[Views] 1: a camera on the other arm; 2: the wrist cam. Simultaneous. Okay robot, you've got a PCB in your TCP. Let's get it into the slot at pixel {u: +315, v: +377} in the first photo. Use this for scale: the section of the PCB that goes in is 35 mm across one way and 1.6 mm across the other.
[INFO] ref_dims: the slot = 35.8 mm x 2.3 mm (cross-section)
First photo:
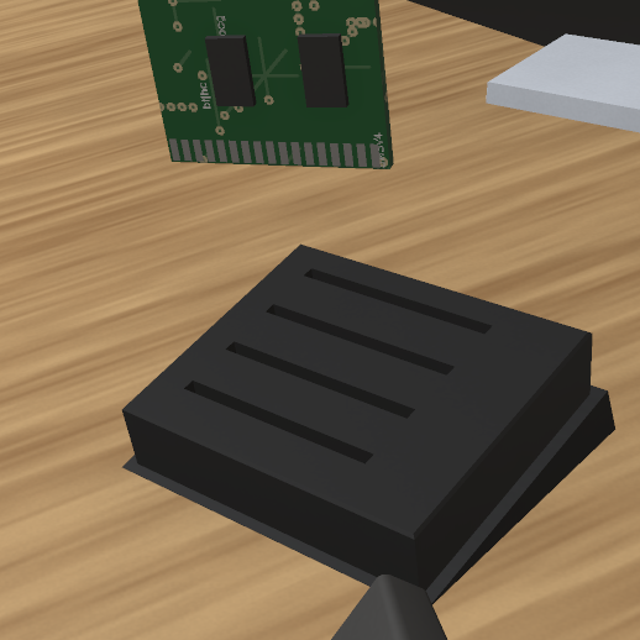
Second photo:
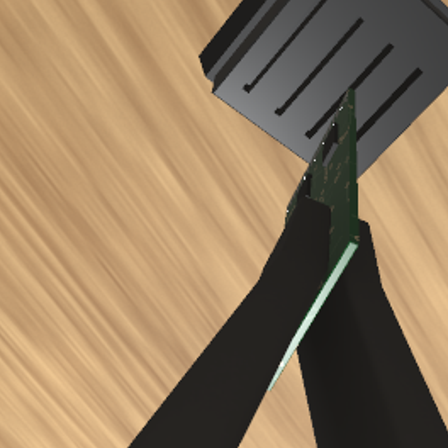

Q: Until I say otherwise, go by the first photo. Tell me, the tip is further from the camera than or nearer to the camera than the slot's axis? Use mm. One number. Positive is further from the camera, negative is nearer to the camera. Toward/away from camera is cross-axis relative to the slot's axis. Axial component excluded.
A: 9.7

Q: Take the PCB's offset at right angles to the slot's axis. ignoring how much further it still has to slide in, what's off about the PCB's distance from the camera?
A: it's too far

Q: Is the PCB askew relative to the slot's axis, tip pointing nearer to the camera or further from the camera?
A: Nearer

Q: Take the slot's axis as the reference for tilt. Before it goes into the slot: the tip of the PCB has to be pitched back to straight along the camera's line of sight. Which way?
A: Away from the lens

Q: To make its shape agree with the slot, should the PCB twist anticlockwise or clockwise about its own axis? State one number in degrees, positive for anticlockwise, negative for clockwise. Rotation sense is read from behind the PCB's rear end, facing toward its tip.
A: -15

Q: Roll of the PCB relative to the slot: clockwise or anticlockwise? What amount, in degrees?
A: Anticlockwise, 15°
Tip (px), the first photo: (278, 163)
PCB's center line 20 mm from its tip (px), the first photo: (258, 34)
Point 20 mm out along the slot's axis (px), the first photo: (300, 278)
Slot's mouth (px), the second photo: (347, 92)
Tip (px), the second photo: (319, 150)
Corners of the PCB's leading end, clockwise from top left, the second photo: (348, 87), (355, 90), (292, 208), (287, 205)
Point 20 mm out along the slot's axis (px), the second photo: (354, 121)
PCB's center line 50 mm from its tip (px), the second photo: (310, 275)
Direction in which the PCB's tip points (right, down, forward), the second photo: [0.01, -0.53, 0.85]
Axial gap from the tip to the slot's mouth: 34.4 mm
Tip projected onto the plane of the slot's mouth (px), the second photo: (313, 95)
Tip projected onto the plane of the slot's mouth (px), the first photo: (305, 340)

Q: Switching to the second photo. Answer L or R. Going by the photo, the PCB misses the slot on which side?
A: L
